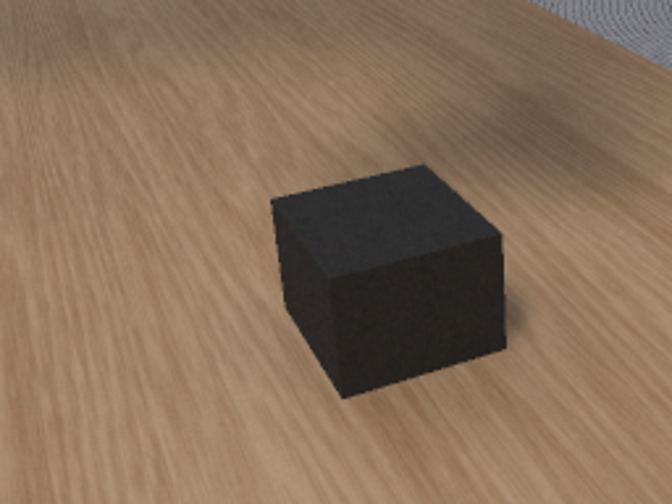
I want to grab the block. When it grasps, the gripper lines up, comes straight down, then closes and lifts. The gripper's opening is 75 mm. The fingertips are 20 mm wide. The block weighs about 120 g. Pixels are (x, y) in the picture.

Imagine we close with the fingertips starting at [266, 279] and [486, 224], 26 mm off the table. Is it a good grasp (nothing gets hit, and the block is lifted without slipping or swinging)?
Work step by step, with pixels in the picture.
Way in: clear.
The fingers overlap it by 15 mm from their tips.
Width at the pads: 54 mm
Once gripped, the pads press on it head-on.
Weight: about 120 g
Center of mass: [386, 273], 5 mm horizontally from the middle of where it's gripped
The pads can hold that.
Answer: Yes.
